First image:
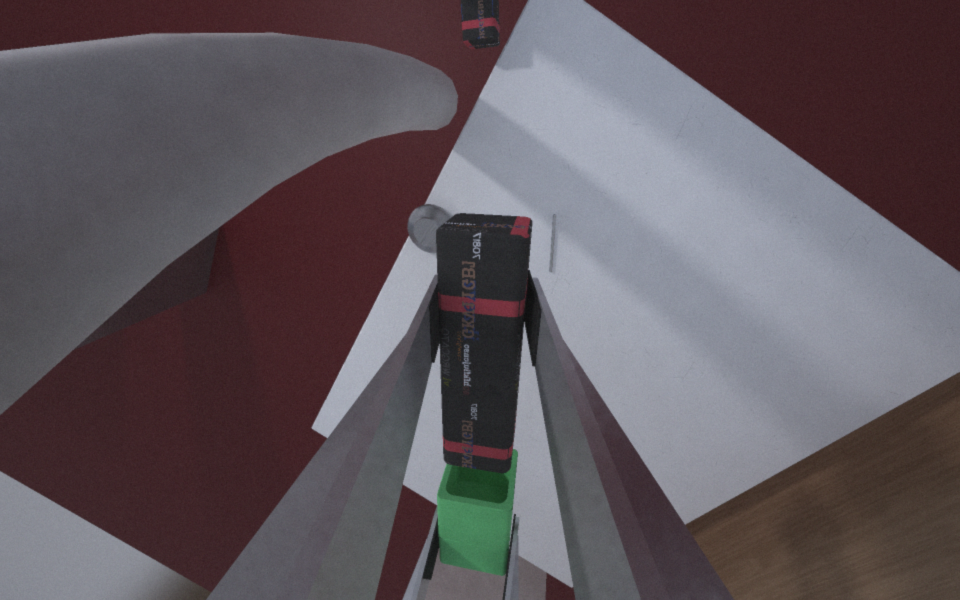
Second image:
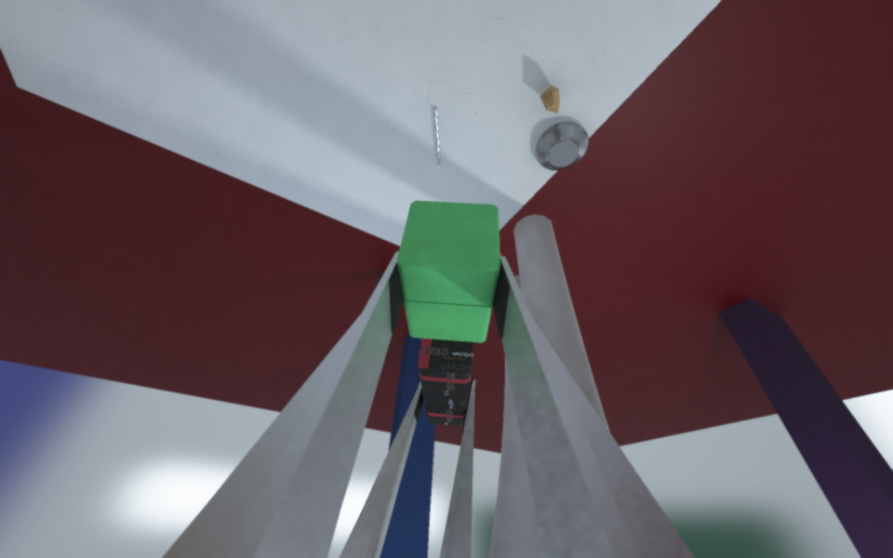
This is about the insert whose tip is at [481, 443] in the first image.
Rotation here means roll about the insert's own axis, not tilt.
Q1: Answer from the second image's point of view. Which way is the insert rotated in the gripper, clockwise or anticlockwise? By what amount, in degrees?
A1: 8° anticlockwise
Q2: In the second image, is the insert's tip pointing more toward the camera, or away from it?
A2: toward
